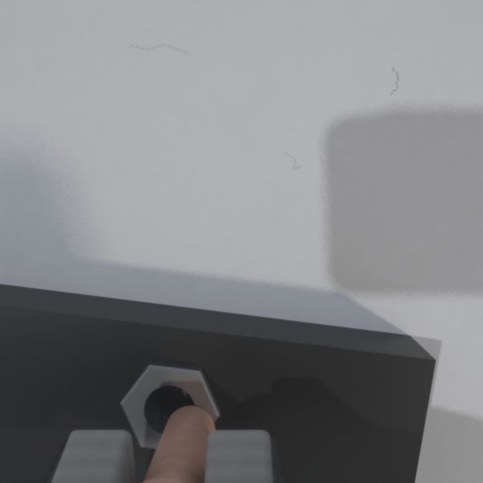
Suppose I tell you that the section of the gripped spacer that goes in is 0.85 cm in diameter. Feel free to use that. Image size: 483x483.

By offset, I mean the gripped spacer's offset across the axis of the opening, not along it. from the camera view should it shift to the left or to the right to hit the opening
to the left
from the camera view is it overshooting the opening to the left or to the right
to the right
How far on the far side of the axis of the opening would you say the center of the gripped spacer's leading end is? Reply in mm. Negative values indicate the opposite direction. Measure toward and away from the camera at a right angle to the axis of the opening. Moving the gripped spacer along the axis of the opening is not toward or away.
+2.2
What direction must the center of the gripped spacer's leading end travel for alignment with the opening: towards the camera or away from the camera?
Towards
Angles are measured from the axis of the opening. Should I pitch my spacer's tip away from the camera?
No.
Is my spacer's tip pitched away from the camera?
Yes.
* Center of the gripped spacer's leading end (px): [190, 430]
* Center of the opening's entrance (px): [169, 410]
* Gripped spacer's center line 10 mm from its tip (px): [183, 455]
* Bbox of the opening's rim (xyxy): [143, 385, 195, 435]
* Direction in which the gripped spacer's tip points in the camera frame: [0.02, -0.04, 1.00]
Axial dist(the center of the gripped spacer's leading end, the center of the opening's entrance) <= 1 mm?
Yes
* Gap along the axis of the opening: 0.5 mm
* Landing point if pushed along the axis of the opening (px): [190, 428]
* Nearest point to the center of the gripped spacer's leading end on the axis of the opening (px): [169, 411]
